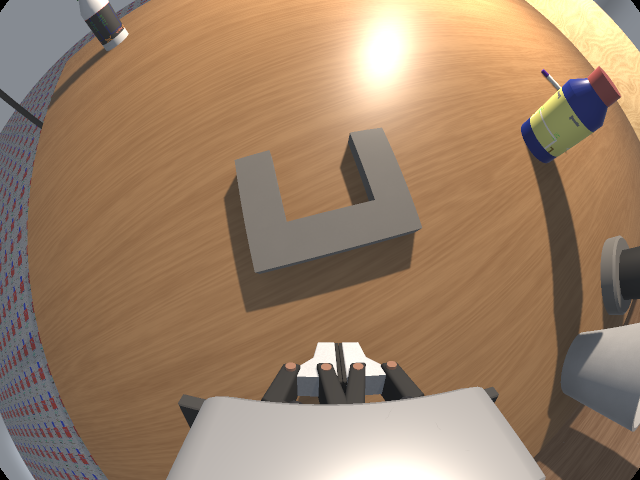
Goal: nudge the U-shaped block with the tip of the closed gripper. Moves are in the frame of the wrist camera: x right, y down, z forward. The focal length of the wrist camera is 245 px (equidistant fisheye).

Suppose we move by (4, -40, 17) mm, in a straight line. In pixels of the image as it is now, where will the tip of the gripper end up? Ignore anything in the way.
(344, 272)

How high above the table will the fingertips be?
-3 mm

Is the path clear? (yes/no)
no
